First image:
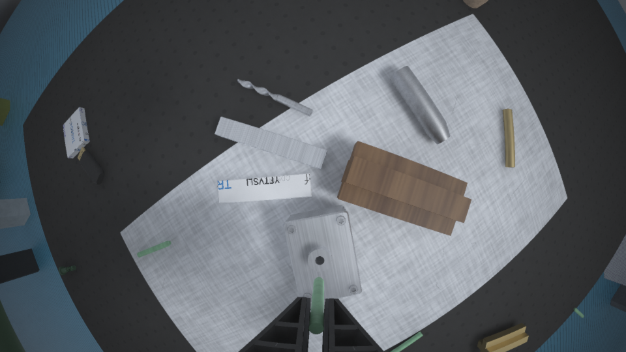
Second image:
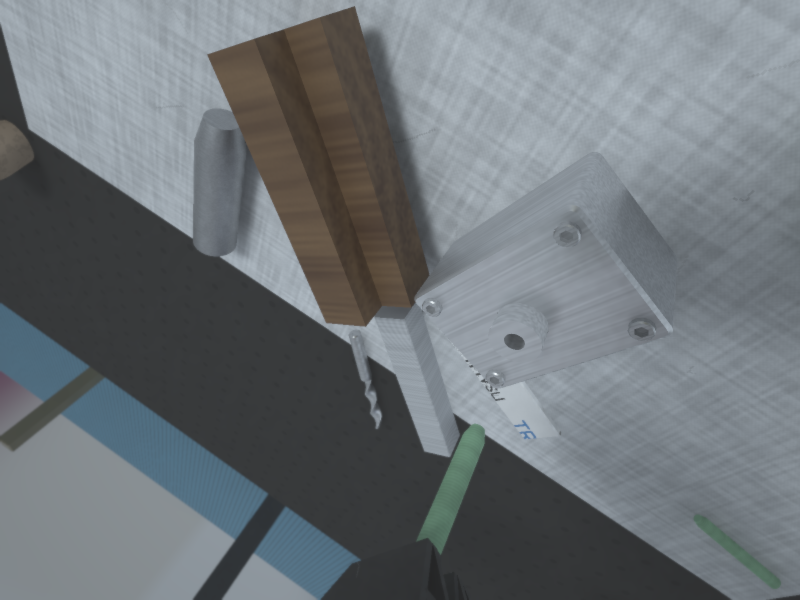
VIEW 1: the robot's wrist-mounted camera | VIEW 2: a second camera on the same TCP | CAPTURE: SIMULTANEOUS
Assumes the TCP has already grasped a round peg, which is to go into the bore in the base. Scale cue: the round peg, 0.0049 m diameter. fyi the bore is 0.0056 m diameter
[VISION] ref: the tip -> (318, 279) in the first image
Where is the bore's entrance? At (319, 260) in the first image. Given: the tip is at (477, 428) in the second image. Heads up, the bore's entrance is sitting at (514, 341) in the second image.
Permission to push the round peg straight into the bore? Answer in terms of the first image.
Yes. It's lined up and straight, so guide it straight in.
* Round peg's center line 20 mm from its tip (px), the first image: (318, 297)
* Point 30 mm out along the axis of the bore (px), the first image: (318, 279)
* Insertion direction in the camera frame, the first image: [0.04, 0.01, 1.00]
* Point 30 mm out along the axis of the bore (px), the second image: (478, 428)
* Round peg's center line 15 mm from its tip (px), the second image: (454, 486)
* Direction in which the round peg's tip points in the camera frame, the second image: [0.43, -0.59, 0.68]
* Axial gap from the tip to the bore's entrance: 30.2 mm
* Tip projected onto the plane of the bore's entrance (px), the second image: (514, 341)
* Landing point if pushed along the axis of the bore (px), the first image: (319, 260)
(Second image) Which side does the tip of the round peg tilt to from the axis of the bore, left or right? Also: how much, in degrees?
0.1° left
